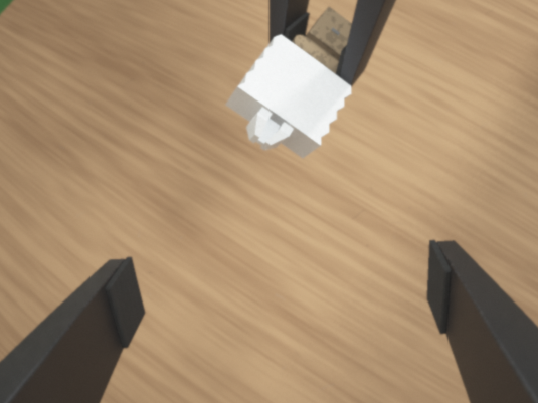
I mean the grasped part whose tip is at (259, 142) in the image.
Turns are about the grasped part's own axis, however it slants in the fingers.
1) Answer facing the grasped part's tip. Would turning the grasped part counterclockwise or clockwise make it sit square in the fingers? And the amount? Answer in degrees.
25° counterclockwise

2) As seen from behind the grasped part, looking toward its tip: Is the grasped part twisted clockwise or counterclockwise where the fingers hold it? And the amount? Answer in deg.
25° counterclockwise
